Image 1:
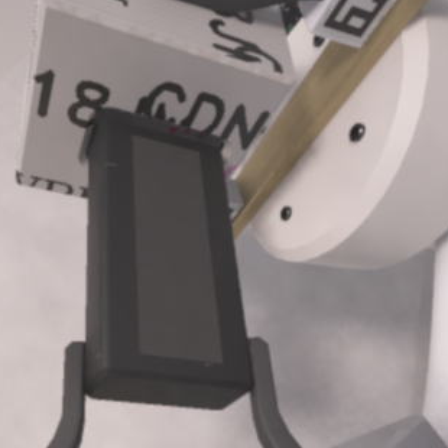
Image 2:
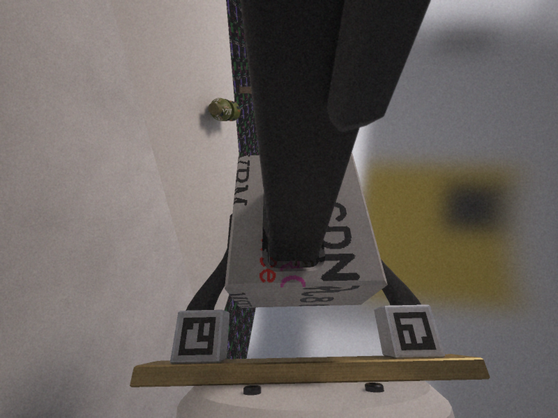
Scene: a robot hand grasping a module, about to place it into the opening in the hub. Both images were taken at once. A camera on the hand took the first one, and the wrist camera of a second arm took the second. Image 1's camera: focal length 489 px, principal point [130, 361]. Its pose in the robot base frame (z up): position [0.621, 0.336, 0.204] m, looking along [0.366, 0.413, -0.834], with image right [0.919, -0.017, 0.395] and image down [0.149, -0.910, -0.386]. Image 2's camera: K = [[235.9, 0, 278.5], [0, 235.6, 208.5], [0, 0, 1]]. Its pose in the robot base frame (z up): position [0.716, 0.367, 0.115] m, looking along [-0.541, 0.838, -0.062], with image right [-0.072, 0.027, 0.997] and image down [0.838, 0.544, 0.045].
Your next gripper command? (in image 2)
It's lined up and straight, so guide it straight in.

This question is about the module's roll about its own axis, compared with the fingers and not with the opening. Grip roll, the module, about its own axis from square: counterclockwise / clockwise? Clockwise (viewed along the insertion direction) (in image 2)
clockwise

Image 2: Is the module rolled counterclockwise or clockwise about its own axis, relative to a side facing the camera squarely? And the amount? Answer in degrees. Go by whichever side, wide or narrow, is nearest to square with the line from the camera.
5.8 deg counterclockwise
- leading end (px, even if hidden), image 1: [154, 153]
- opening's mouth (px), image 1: [154, 154]
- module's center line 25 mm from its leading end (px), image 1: [158, 224]
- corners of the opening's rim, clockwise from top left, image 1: [98, 109], [229, 144], [200, 192], [82, 164]
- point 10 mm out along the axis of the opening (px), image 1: [156, 181]
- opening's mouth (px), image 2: [291, 219]
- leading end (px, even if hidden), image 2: [292, 218]
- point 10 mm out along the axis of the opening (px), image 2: [292, 204]
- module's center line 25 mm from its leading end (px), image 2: [295, 175]
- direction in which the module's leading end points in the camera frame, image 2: [0.02, 0.54, 0.84]
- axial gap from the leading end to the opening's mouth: 0.2 mm
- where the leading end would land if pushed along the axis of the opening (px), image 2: [292, 218]
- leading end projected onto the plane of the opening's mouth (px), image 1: [154, 153]

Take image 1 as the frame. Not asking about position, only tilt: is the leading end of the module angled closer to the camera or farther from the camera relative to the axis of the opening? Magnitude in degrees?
0.1 deg closer
